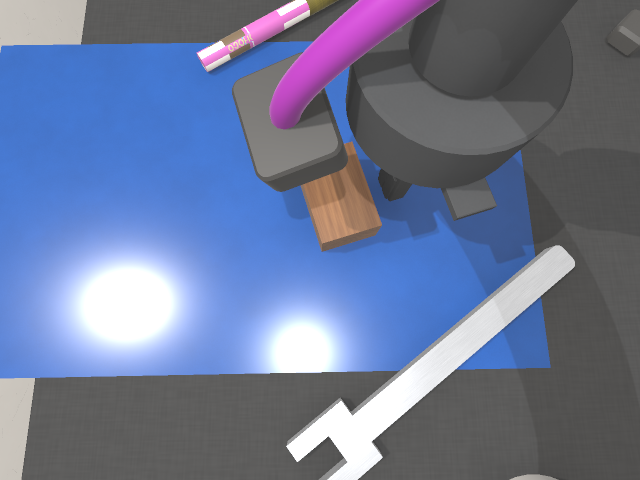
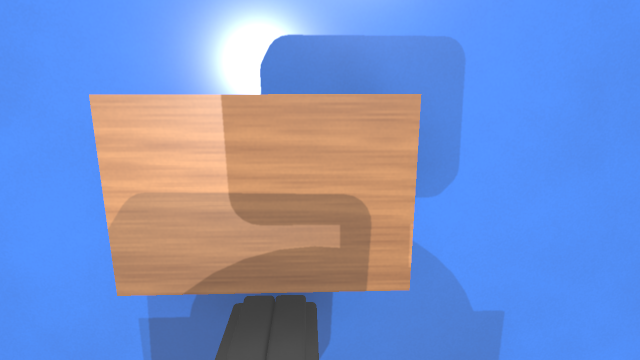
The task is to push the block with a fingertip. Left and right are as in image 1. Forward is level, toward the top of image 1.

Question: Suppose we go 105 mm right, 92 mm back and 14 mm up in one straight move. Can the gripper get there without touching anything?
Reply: Yes.
